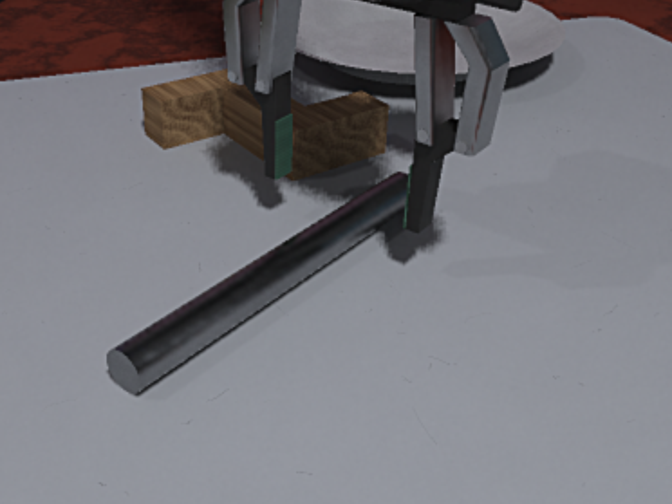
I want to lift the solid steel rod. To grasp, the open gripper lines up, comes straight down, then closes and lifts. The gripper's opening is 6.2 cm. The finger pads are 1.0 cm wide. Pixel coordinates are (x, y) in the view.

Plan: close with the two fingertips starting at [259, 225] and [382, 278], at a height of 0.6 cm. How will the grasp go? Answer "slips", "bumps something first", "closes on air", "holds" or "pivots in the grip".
holds
